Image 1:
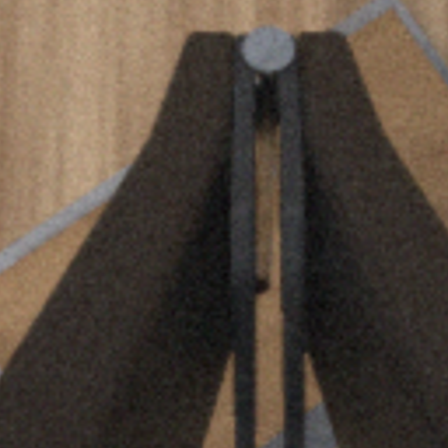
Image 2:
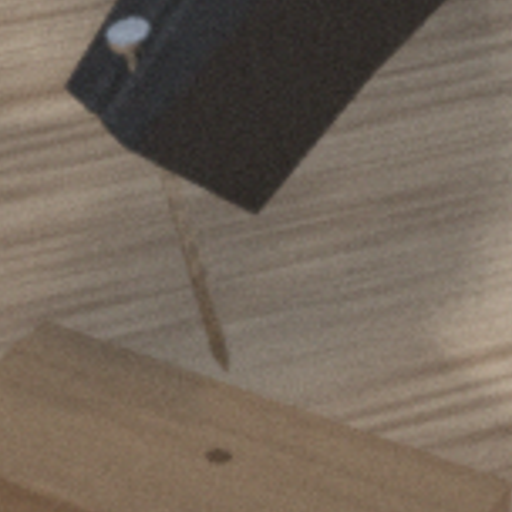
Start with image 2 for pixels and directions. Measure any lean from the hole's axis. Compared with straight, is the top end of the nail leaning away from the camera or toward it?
Toward
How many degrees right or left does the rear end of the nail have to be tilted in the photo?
16° right.
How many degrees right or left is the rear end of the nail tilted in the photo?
16° left.
